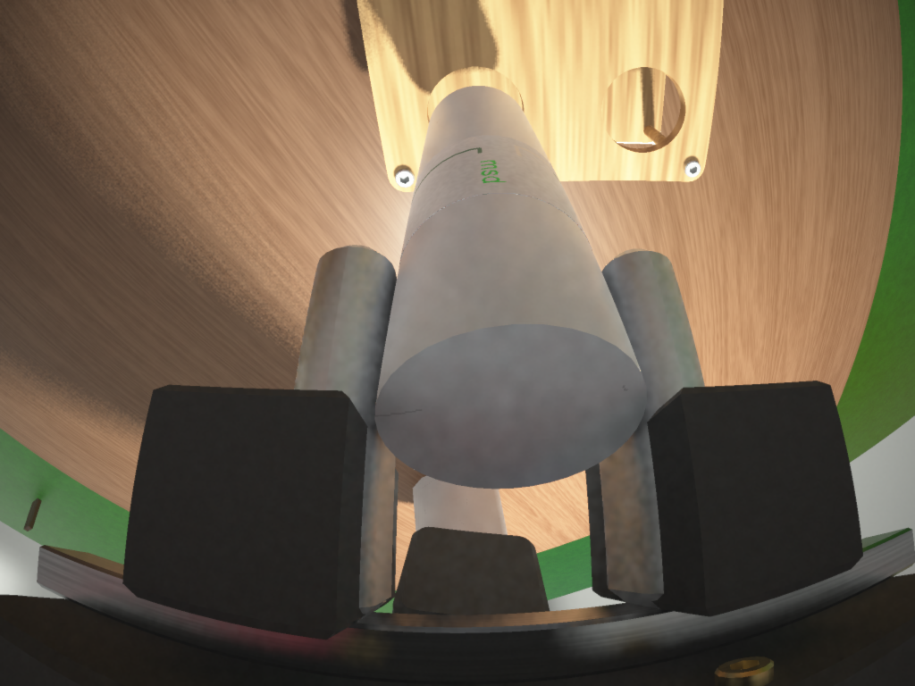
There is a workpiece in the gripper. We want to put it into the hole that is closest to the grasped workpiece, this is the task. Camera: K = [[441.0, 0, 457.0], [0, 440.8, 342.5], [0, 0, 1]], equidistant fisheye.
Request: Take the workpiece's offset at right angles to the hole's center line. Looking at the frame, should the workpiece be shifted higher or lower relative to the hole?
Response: Higher
